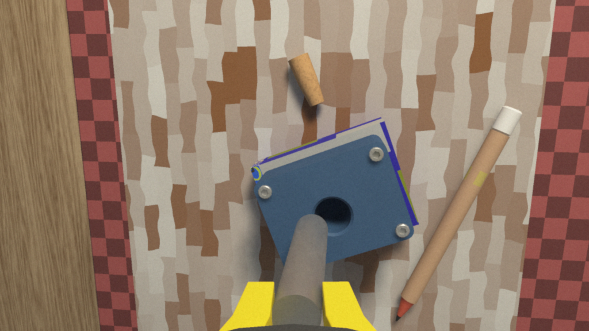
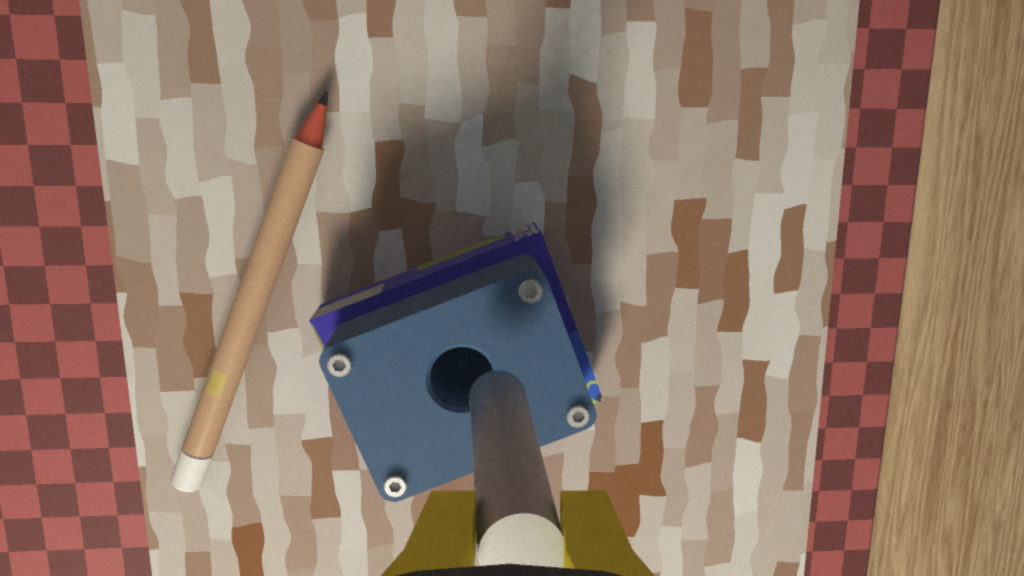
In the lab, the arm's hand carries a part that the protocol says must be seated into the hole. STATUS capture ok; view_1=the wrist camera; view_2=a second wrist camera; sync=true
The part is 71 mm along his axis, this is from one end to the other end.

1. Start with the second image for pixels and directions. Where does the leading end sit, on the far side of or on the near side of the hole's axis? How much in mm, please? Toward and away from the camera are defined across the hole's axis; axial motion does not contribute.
0 mm

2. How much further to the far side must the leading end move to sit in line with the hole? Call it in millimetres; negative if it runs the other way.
0

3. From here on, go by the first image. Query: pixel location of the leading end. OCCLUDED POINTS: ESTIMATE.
(311, 229)

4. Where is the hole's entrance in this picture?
(332, 216)

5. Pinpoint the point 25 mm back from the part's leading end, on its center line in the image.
(307, 252)

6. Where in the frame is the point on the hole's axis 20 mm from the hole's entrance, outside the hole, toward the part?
(331, 231)

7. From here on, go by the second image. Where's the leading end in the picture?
(497, 397)

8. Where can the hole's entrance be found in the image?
(461, 378)

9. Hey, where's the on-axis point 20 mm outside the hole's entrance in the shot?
(462, 405)

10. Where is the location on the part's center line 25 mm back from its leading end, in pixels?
(503, 437)

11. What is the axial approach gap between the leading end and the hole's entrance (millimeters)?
17 mm

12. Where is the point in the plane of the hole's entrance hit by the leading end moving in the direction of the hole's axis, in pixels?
(494, 375)

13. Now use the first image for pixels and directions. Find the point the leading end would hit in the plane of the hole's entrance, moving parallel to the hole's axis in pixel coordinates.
(314, 217)
